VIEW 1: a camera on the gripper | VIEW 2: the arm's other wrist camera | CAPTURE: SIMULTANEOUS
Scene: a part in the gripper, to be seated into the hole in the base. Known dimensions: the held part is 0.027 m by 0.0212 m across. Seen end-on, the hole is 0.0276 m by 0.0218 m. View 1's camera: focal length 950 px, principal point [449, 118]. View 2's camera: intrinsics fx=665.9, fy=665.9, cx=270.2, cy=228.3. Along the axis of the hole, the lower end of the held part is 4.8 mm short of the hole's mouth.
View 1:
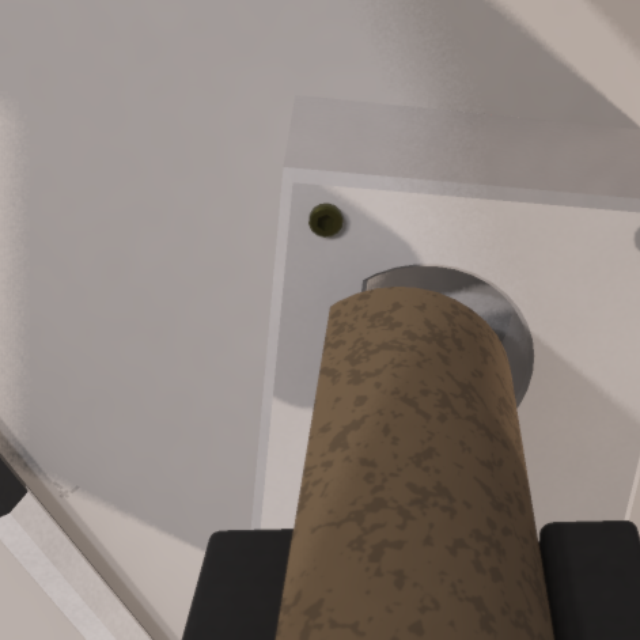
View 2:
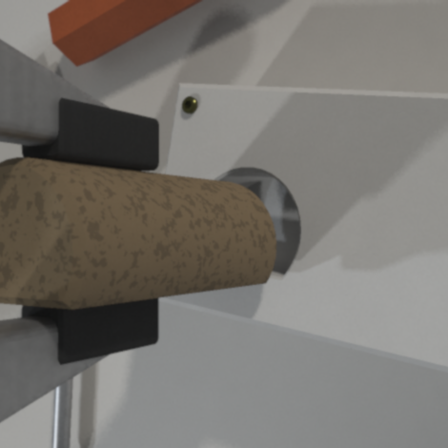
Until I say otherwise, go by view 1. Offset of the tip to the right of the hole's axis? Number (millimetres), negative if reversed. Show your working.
Tip at [398, 380], hole at [421, 365]
Gap along the axis ≈ 4.8 mm
Pushed straight in, it lands at [396, 357]
Its miss has a component of 23.4 px to the left
Scale that way ≈ 7.98 px/mm
Offset = 23.4 / 7.98 = 2.9 mm
Final answer: -2.9

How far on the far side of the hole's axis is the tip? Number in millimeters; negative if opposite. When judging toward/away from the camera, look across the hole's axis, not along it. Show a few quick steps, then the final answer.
View 1: tip at [398, 380], hole at [421, 365]
View 2: tip at [224, 244], hole at [242, 232]
Let g be the gap along the axis, d the offset away from view 1's camera, and s the offset to the right in view 1
s ≈ -2.9 mm
In view 1 it looks 1.3 mm out along the axis: 0.57 g + 0.82 d + 0.02 s = 1.3
In view 2 it looks 3.5 mm out along the axis: 0.53 g - 0.83 d + 0.15 s = 3.5
Solving: g = 4.8 mm, d = -1.7 mm
Final answer: -1.7

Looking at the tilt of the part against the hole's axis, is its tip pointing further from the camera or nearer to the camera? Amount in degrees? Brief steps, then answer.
If it were straight, the part would be seen about 35° from end-on
It's seen about 35° from end-on
Its back end leans 35 - 35 = 0°
Final answer: 0°

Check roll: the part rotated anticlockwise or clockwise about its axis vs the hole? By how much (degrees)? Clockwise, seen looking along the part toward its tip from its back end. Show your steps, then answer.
Across its tip, its midline runs from [320, 382] to [476, 379]
Matched to the hole, that would run from [321, 372] to [475, 388]
So it's rolled about 8° anticlockwise
Final answer: 8° anticlockwise
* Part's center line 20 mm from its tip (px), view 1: [395, 498]
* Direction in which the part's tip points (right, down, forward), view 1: [-0.03, -0.33, 0.94]
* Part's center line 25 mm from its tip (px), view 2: [147, 247]
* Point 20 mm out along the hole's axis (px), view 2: [187, 225]
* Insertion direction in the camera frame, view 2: [0.49, 0.07, 0.87]
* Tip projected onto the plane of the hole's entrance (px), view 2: [236, 246]
